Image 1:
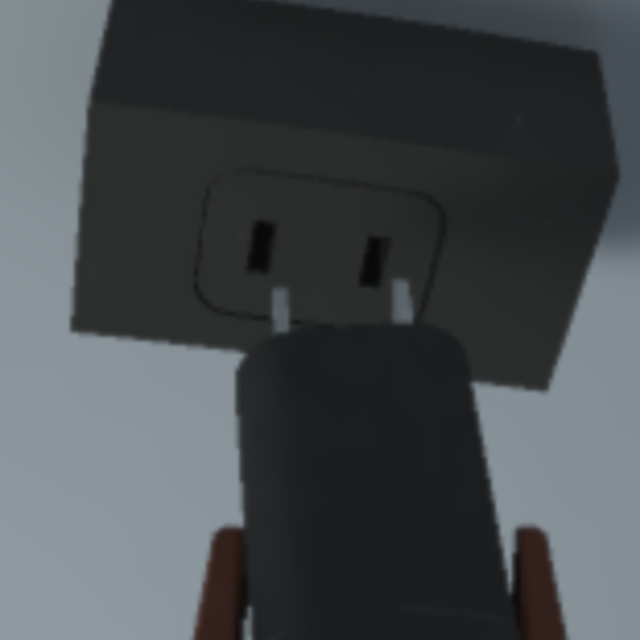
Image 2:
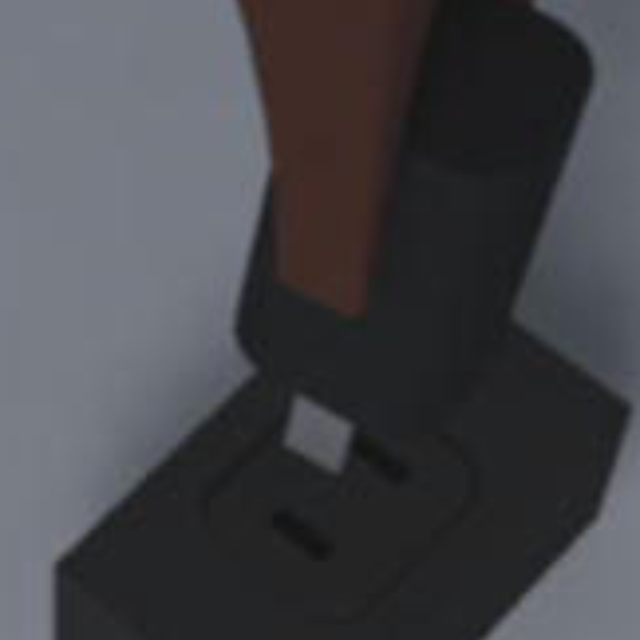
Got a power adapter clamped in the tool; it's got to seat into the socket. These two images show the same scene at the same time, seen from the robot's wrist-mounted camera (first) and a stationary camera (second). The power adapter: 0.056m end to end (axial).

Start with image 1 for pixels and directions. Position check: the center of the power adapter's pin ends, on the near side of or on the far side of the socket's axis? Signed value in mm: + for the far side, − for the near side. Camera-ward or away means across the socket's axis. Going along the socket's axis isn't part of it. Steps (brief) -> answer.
Image 1: tip at (339, 304), socket at (318, 254)
Image 2: tip at (343, 414), socket at (341, 495)
Let g be the gap along the axis, d the offset away from image 1's camera, and s the offset to the right in image 1
s ≈ 2.5 mm
In image 1 it looks 5.2 mm out along the axis: 0.63 g + 0.77 d - 0.01 s = 5.2
In image 2 it looks 8.3 mm out along the axis: 0.5 g - 0.35 d + 0.8 s = 8.3
Solving: g = 11.0 mm, d = -2.2 mm
=> -2.2
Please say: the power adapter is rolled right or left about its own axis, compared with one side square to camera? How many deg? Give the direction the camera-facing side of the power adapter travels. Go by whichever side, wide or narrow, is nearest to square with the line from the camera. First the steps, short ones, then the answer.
Across its tip, its midline runs from (272, 309) to (406, 299)
Square to the camera, that would run from (273, 312) to (406, 296)
So it's rolled about 4° right
=> Right, 4°
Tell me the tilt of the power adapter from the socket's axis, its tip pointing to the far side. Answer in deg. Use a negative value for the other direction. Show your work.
Tip at (339, 304)
30 mm back along its center line: (366, 521)
If it were straight, that would be at (335, 514)
The difference has a component of 7.6 px to the far side
At about 7.14 px/mm, that's 7.6 / 7.14 = 1.1 mm
Its tail end leans asin(1.1 / 30) = 2° that way, so its tip points to the near side
=> -2
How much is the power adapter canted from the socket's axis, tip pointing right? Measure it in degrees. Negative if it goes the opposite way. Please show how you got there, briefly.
Tip at (339, 304)
30 mm back along its center line: (366, 521)
If it were straight, that would be at (335, 514)
The difference has a component of 31.4 px right
At about 10.57 px/mm, that's 31.4 / 10.57 = 3.0 mm
Its tail end leans asin(3.0 / 30) = 6° that way, so its tip points left
=> -6
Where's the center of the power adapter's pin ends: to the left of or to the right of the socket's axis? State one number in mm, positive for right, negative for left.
2.5
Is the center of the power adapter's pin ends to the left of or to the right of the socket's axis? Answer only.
Right
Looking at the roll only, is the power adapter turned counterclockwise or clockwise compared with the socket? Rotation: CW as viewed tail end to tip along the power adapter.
Counterclockwise
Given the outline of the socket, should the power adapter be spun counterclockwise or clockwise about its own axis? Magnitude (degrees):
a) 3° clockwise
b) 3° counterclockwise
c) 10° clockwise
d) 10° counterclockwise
c
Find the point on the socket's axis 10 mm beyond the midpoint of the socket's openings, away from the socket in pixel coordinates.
(316, 313)
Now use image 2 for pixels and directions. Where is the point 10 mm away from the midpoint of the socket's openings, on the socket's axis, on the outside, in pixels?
(349, 448)
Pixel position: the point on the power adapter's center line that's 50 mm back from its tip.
(434, 105)
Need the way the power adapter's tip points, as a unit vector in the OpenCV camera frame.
[-0.08, 0.64, 0.76]
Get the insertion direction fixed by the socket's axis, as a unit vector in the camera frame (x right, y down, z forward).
[0.00, 0.60, 0.80]
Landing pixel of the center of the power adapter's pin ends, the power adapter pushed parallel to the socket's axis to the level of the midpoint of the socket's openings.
(334, 467)
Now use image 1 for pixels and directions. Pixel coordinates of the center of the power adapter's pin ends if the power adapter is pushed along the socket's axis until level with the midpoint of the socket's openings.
(341, 238)
